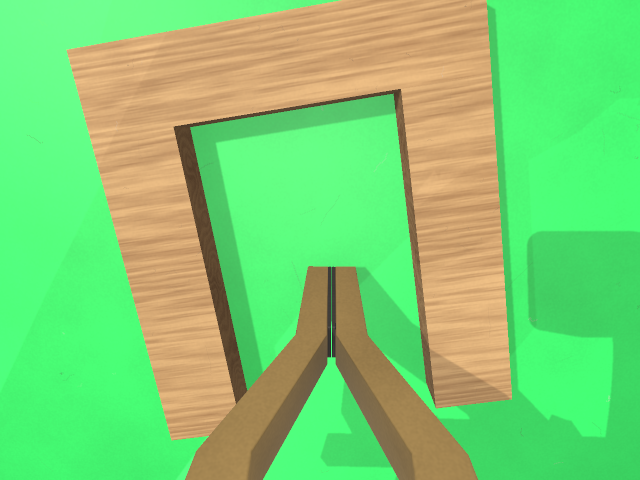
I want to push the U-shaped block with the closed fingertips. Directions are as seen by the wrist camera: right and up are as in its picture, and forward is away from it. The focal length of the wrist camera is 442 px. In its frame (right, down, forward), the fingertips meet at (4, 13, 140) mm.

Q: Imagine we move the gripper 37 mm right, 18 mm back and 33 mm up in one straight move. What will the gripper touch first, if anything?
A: The U-shaped block
